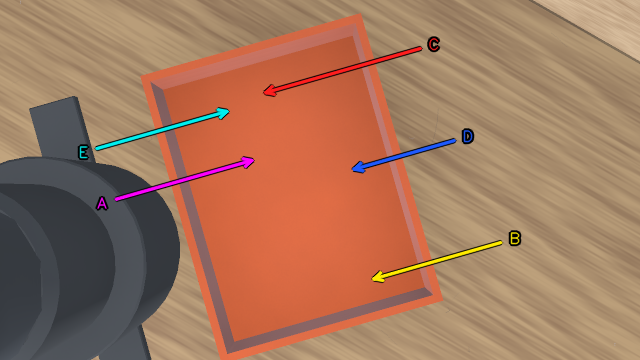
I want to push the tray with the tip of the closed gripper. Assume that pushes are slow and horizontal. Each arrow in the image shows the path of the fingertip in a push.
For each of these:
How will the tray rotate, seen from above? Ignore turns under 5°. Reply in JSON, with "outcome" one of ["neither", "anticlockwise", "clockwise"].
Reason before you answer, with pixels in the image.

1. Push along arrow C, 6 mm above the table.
Center of mass: [293, 188]
Path: [420, 48] to [265, 92]
Looking along the push, its line passes 53 mm right of the center of mass.
Pushing on the right turns it counterclockwise.
Answer: {"outcome": "anticlockwise"}
